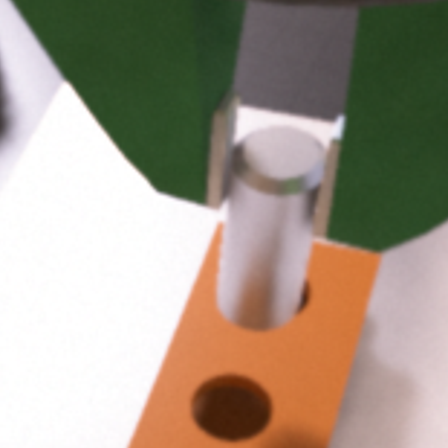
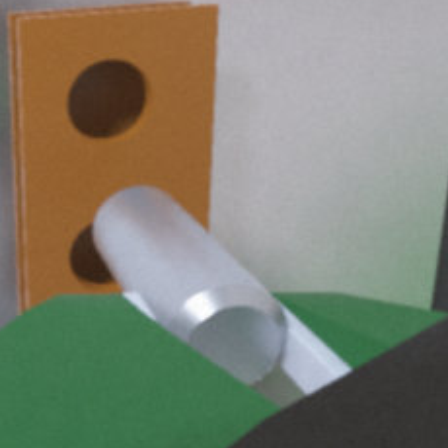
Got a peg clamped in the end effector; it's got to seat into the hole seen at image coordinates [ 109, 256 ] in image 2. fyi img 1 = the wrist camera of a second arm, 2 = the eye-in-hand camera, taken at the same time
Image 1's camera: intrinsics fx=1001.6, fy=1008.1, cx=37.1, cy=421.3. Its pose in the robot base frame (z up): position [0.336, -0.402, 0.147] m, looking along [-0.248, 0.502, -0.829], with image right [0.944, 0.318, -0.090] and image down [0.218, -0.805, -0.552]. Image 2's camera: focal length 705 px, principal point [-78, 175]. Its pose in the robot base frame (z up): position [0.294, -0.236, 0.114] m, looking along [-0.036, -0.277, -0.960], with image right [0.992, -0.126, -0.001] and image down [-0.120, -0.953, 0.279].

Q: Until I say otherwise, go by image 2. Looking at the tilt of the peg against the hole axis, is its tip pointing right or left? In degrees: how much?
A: 1° left
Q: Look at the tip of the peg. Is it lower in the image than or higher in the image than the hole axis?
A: Higher
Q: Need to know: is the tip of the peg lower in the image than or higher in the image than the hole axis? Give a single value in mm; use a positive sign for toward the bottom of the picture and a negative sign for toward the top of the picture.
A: -12
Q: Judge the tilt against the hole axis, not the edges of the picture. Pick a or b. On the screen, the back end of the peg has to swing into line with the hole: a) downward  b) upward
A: b
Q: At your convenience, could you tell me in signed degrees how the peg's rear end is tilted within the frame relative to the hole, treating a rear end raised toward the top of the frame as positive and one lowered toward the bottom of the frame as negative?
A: -2°
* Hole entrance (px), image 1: [231, 407]
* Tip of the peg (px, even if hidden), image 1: [256, 304]
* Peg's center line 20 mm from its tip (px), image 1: [268, 230]
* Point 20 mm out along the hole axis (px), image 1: [239, 341]
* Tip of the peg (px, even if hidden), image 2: [134, 224]
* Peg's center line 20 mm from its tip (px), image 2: [177, 279]
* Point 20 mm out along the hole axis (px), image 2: [139, 302]
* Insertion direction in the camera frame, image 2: [0.00, -0.28, 0.96]
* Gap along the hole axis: 16 mm
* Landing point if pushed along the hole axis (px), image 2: [110, 194]
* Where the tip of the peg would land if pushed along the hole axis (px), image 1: [249, 357]
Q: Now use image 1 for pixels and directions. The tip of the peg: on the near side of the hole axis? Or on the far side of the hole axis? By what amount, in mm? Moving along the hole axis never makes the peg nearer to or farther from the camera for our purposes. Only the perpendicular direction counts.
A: 12 mm to the far side
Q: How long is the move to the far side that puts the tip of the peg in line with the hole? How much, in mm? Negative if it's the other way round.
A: -12
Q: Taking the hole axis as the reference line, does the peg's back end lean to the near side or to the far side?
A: Near side
